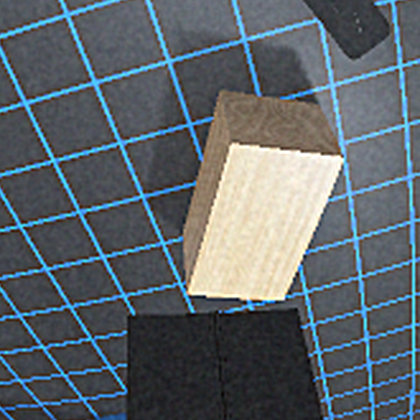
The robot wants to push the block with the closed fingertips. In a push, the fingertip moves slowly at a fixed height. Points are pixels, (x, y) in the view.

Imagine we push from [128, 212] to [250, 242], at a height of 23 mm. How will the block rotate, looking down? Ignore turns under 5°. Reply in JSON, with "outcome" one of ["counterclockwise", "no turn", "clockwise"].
{"outcome": "counterclockwise"}

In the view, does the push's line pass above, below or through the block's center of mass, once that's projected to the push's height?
Below it

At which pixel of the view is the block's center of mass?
[253, 201]

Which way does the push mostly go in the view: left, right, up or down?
right
